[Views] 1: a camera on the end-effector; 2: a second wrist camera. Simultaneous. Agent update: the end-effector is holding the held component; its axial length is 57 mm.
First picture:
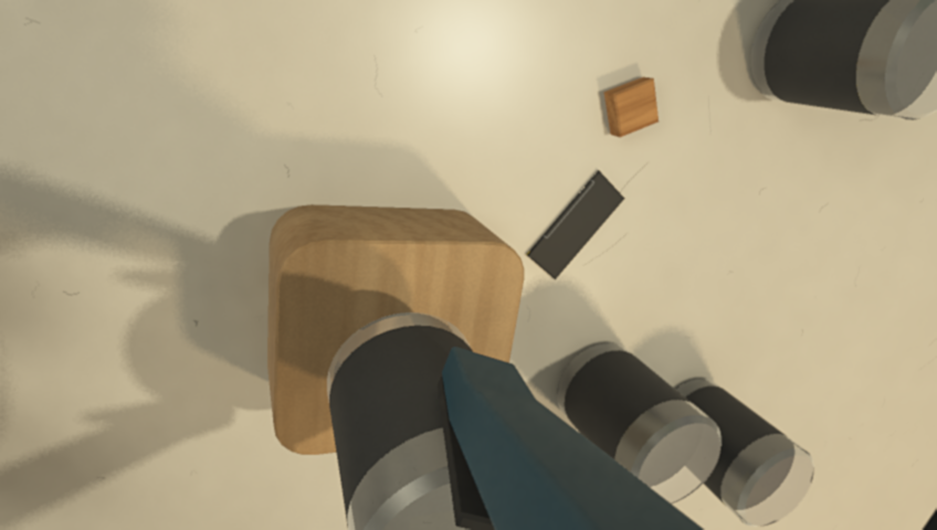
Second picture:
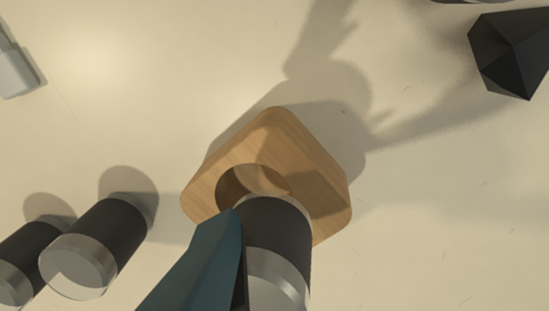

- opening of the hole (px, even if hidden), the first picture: (401, 373)
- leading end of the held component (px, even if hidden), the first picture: (401, 372)
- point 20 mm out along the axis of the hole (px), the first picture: (419, 411)
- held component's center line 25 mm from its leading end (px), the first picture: (422, 435)
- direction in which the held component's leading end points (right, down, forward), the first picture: [-0.30, -0.42, 0.85]
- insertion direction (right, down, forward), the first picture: [-0.35, -0.36, 0.86]
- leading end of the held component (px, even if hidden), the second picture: (270, 226)
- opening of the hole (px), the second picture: (253, 198)
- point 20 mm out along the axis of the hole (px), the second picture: (245, 221)
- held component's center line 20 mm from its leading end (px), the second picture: (263, 251)
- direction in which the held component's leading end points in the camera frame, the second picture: [0.13, -0.33, 0.93]
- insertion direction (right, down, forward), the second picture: [0.12, -0.41, 0.91]
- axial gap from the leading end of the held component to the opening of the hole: 16.1 mm
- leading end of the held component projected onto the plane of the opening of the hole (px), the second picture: (274, 207)
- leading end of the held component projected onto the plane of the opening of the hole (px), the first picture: (387, 343)

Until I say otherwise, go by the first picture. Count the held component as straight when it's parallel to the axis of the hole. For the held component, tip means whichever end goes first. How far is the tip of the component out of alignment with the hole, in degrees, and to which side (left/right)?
4 degrees, right

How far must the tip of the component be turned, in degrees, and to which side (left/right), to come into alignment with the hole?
4 degrees, left

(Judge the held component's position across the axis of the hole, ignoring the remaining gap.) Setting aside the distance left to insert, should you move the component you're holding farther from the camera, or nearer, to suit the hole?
Farther

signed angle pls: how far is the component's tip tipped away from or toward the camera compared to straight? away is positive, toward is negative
-2°

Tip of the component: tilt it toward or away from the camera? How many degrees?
Away, 2°
